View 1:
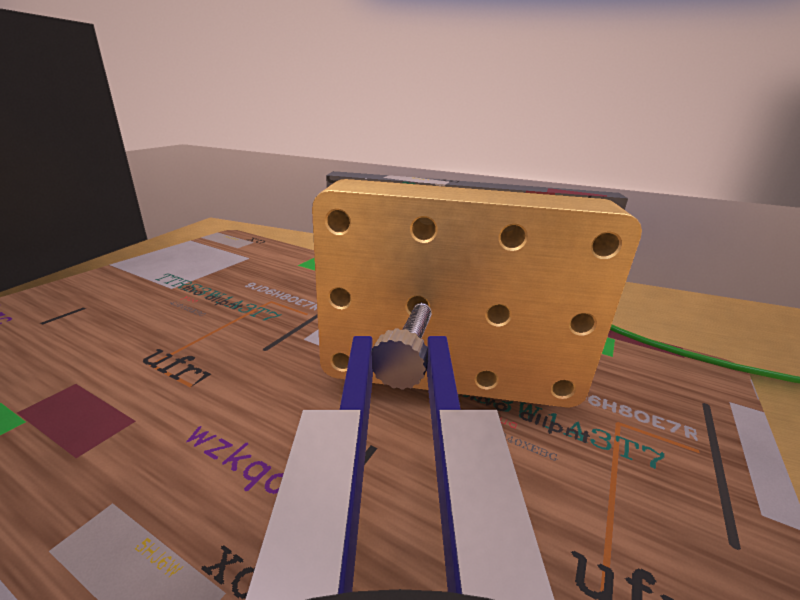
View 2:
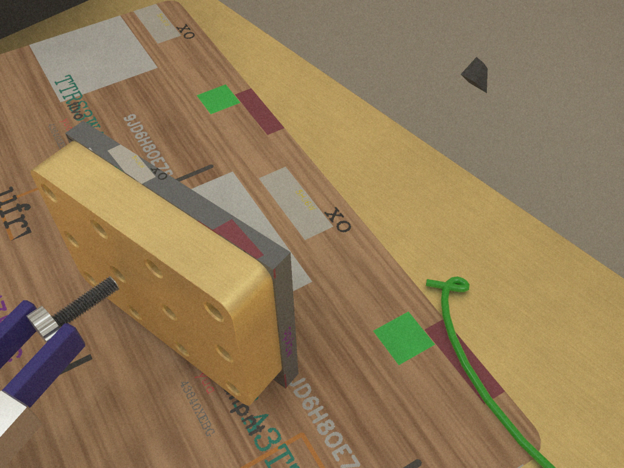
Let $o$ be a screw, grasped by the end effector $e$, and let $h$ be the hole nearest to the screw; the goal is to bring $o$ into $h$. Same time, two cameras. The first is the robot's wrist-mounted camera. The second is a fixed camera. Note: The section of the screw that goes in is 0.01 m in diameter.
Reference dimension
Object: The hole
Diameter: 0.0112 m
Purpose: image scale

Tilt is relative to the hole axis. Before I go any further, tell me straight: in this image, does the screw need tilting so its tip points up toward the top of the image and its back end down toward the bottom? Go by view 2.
Yes
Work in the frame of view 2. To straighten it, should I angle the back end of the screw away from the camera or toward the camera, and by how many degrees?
Toward the camera, 5 degrees
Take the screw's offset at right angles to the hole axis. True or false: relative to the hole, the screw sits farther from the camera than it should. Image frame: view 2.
False
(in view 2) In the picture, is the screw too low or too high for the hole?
It's too low in the picture.
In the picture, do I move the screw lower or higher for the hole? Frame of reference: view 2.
Move it higher in the picture.
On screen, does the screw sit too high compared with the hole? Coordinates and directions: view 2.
No
